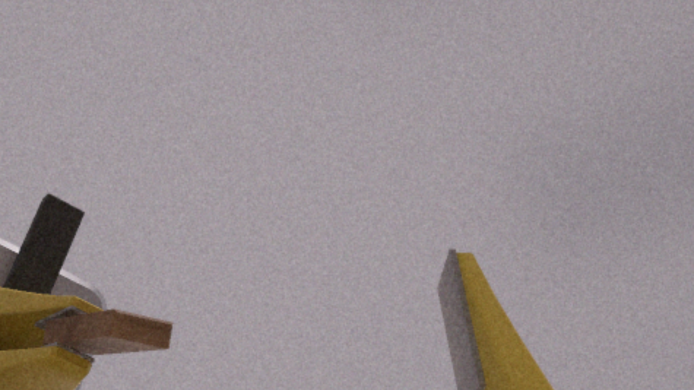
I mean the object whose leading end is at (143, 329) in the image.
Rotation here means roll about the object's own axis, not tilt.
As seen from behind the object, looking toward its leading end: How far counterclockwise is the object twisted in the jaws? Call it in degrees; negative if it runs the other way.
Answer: -14
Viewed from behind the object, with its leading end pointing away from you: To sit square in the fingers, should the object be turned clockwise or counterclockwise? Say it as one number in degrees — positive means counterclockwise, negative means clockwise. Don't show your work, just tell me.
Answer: 14
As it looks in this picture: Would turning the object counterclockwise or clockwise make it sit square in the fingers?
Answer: clockwise
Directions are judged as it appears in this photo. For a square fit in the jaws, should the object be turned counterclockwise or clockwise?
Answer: clockwise
